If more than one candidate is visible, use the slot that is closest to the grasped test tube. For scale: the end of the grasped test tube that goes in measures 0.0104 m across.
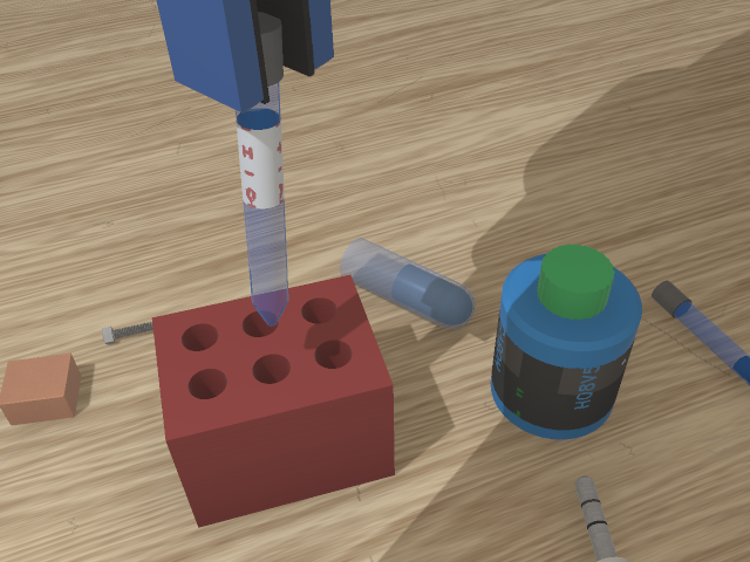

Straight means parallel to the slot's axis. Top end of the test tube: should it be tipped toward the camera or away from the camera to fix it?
toward

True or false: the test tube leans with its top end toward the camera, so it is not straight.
False

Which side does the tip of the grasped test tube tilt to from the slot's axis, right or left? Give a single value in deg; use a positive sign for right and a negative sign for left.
-5

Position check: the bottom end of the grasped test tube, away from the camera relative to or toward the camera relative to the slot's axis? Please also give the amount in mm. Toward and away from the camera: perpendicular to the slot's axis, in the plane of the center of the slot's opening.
Away, 0.1 mm

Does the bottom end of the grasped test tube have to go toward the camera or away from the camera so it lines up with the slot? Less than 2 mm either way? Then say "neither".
neither
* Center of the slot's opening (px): (271, 368)
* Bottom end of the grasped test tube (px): (271, 323)
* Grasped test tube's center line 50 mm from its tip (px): (262, 177)
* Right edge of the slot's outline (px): (290, 365)
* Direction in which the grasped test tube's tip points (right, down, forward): [-0.04, 0.76, 0.65]
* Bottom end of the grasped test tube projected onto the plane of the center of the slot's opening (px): (279, 366)
